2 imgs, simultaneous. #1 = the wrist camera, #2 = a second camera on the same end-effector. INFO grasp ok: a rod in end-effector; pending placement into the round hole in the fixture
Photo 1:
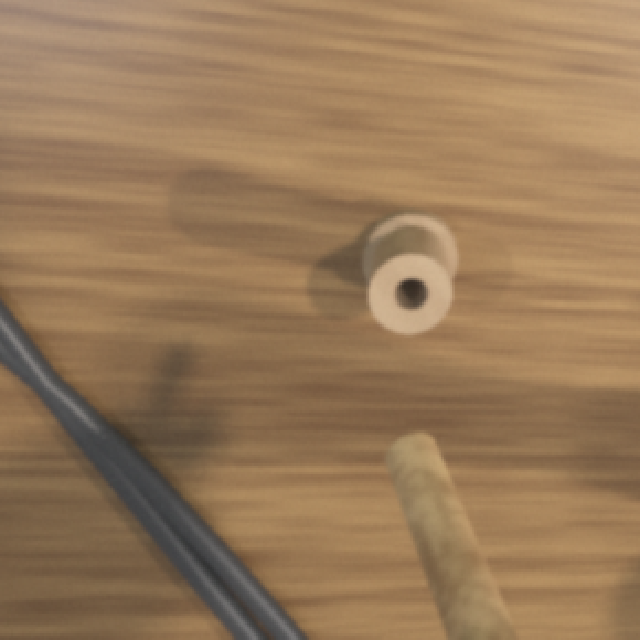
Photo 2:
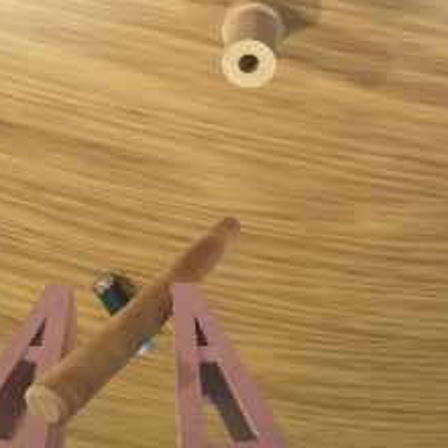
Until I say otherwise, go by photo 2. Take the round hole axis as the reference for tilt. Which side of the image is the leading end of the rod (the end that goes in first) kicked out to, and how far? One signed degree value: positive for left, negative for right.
-16°
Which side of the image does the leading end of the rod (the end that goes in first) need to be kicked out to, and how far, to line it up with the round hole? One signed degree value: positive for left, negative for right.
16°
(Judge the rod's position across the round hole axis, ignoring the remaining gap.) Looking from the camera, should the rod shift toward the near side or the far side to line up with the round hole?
Near side
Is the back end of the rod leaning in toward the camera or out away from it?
toward
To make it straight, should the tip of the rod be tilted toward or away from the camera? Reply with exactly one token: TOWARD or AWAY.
TOWARD
